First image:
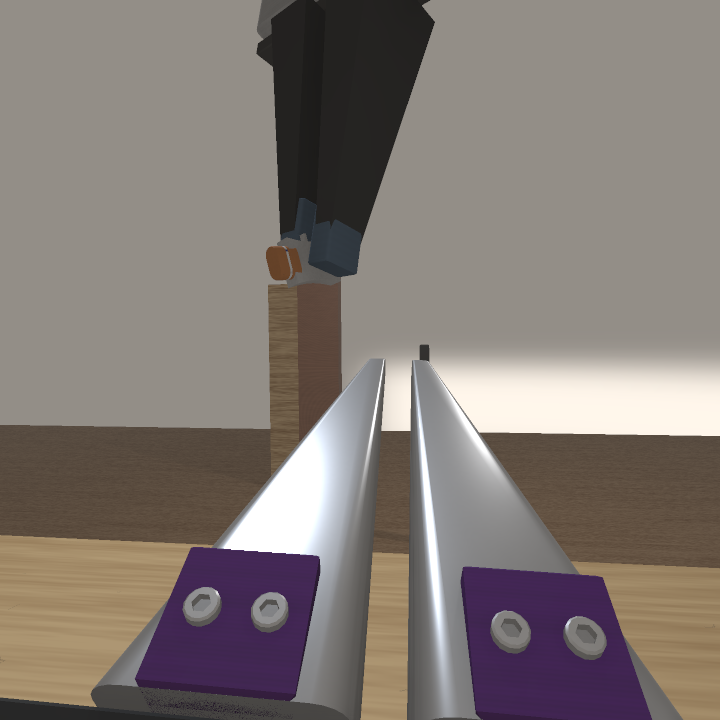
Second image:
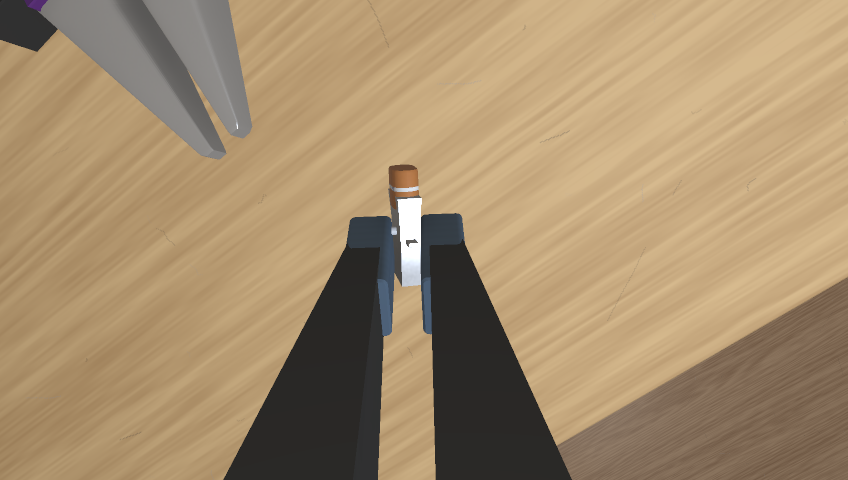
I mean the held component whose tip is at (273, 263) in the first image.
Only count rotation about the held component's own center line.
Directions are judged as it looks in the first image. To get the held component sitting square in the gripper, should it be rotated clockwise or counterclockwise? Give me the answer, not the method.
Clockwise
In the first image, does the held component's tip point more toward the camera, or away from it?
Toward
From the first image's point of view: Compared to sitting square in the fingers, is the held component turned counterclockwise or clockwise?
Counterclockwise
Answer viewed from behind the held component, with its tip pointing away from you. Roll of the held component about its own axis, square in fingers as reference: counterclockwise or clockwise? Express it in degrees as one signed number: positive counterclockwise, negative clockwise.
-11.0
